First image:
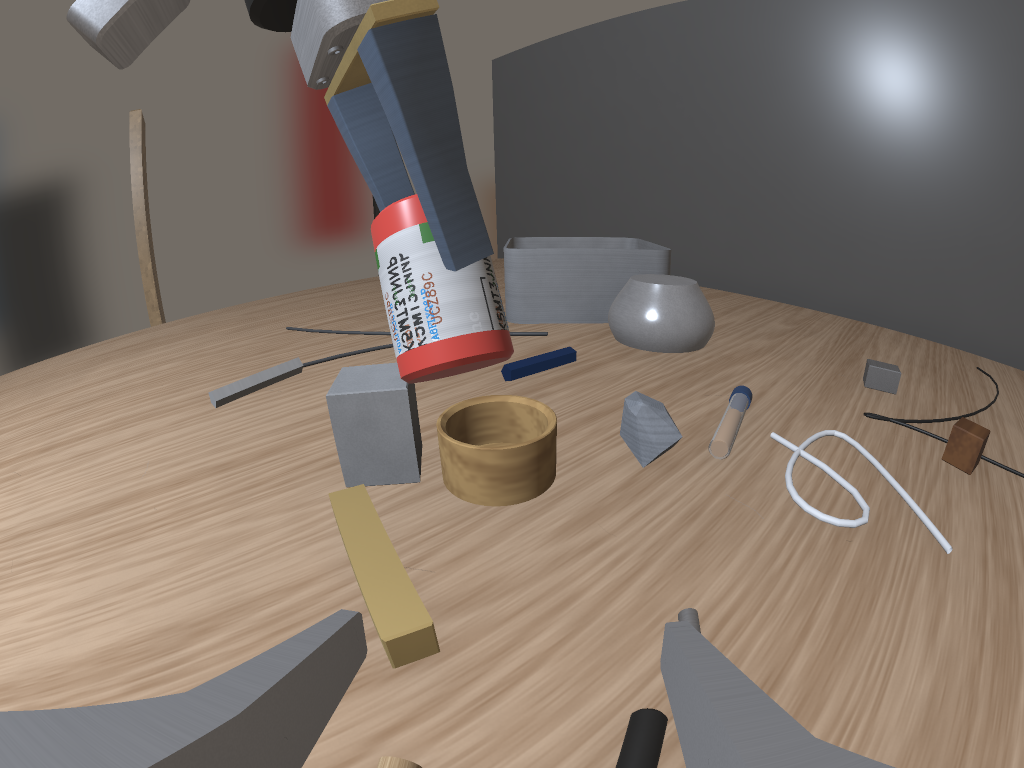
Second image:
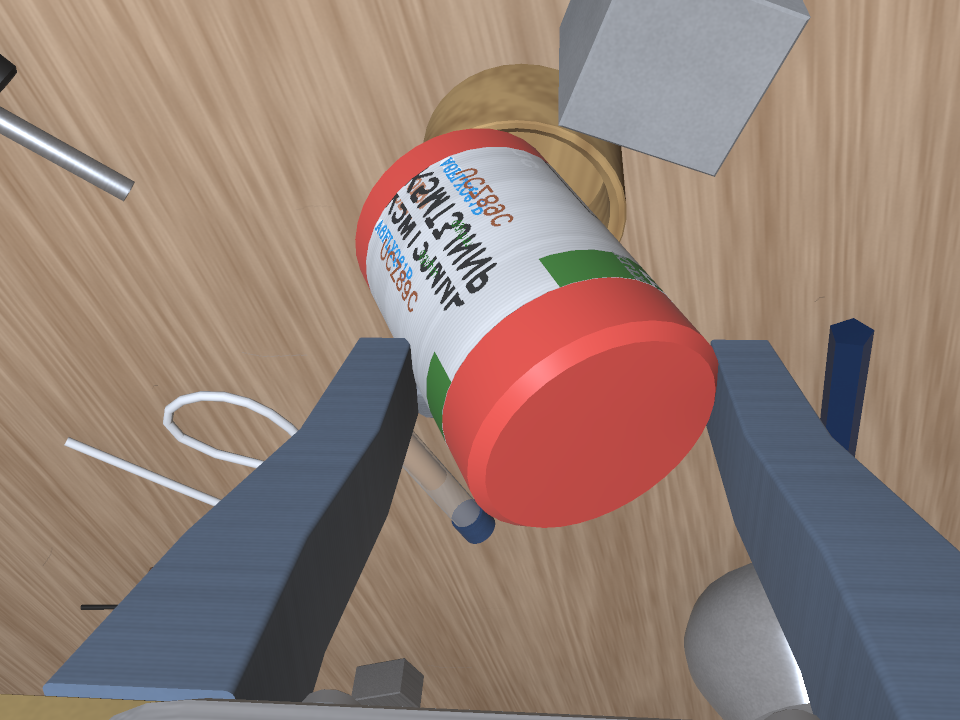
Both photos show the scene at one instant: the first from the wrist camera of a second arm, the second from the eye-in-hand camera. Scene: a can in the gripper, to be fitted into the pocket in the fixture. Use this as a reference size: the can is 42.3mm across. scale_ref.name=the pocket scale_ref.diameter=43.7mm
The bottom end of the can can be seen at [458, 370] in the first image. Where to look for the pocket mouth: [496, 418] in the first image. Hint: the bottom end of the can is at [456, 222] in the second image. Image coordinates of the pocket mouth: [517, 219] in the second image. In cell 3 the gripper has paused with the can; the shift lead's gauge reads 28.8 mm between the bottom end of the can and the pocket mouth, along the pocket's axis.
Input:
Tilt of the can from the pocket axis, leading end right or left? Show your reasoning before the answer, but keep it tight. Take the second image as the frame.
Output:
Leading end at [456, 222]
50 mm back along its center line: [567, 388]
If it were straight, that would be at [427, 409]
The difference has a component of 137.3 px right
At about 6.32 px/mm, that's 137.3 / 6.32 = 21.7 mm
Its back end leans asin(21.7 / 50) = 26° that way, so its leading end points left
=> Left

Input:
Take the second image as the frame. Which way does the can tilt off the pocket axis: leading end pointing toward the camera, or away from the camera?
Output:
Away

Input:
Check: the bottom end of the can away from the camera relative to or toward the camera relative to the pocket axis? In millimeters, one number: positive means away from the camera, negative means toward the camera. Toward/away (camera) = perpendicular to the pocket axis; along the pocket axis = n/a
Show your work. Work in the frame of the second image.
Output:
The second image: leading end at [456, 222], pocket at [517, 219]
The first image: leading end at [458, 370], pocket at [496, 418]
Let g be the gap along the axis, d the offset away from the second image's camera, and s the offset to the right in the second image
s ≈ -13.0 mm
In the second image it looks 1.5 mm out along the axis: 0.58 g + 0.82 d + 0.04 s = 1.5
In the first image it looks 17.9 mm out along the axis: 0.9 g + 0.14 d + 0.42 s = 17.9
Solving: g = 28.7 mm, d = -17.9 mm
=> -17.9
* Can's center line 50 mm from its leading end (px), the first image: [429, 243]
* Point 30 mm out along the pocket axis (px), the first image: [493, 350]
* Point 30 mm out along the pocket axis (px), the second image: [511, 301]
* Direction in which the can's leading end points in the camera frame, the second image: [-0.37, -0.63, 0.68]
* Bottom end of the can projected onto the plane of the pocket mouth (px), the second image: [467, 146]
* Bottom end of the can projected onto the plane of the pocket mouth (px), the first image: [464, 440]
